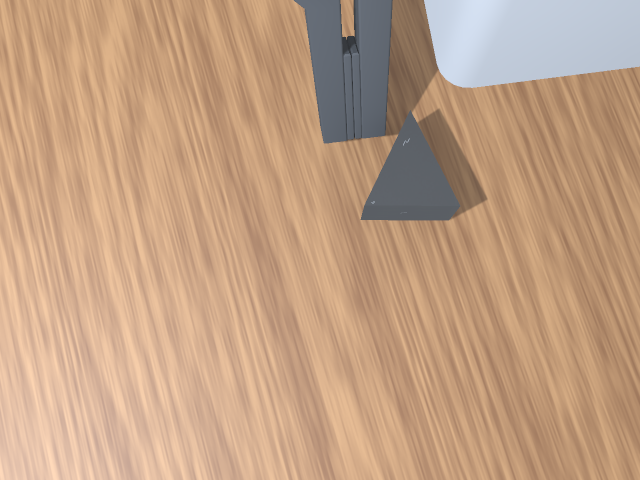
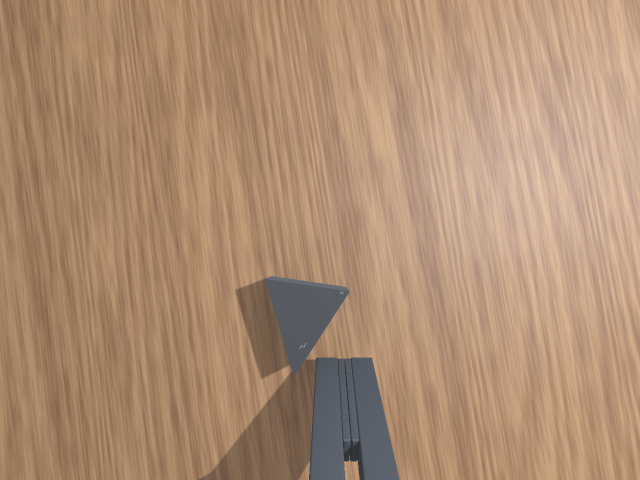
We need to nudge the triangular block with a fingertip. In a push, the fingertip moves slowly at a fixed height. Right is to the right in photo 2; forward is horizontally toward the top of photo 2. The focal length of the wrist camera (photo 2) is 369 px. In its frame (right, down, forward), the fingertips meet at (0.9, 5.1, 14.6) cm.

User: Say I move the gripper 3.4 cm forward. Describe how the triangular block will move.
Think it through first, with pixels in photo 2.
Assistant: The push goes from (343, 367) to (342, 281).
In photo 2, it goes mostly up.
The center of mass is at (303, 311).
The push's line passes right of the center of mass.
Pushing up, right of the center of mass, turns it counterclockwise.
Answer: It slides, and turns counterclockwise by about 25° (seen from above).

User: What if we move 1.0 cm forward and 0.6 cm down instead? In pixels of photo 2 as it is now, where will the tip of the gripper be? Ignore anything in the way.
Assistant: (342, 339)

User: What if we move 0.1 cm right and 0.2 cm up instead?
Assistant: (346, 369)

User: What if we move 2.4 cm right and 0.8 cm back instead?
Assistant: (404, 389)

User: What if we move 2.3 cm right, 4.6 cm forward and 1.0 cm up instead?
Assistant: (407, 250)
